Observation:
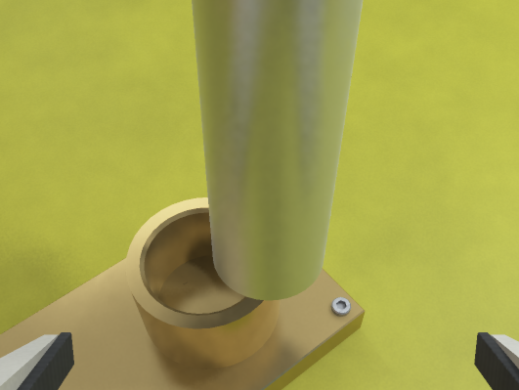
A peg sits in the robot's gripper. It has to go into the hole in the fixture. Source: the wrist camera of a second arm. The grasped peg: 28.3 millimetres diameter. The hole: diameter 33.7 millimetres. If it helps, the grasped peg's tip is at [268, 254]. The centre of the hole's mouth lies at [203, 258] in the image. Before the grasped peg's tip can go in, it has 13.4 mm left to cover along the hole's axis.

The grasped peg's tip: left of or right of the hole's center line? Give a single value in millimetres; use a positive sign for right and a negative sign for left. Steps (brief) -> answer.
Tip at [268, 254], hole at [203, 258]
Gap along the axis ≈ 13.4 mm
Pushed straight in, it lands at [268, 280]
Its miss has a component of 62.7 px right
Scale that way ≈ 3.61 px/mm
Offset = 62.7 / 3.61 = 17.4 mm
Answer: 17.4
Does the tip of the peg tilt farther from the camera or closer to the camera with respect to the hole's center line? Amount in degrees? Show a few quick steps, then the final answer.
If it were straight, the peg would be seen about 33° from end-on
It's seen about 38° from end-on
Its top leans 38 - 33 = 5° farther from the camera, so its tip points closer to the camera
Answer: 5° closer
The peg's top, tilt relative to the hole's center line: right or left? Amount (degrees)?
2° right
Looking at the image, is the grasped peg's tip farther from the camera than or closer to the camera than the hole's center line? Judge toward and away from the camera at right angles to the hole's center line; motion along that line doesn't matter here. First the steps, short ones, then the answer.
Tip at [268, 254], hole at [203, 258]
Gap along the axis ≈ 13.4 mm
Pushed straight in, it lands at [268, 280]
Its miss has a component of 29.1 px closer to the camera
Scale that way ≈ 3.08 px/mm
Offset = 29.1 / 3.08 = 9.4 mm
Answer: Closer
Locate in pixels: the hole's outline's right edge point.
[262, 252]
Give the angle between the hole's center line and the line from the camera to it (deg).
33
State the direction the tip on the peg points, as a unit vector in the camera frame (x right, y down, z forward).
[-0.02, 0.65, 0.76]
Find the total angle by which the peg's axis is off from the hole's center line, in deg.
6
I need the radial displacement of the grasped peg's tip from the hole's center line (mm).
19.8
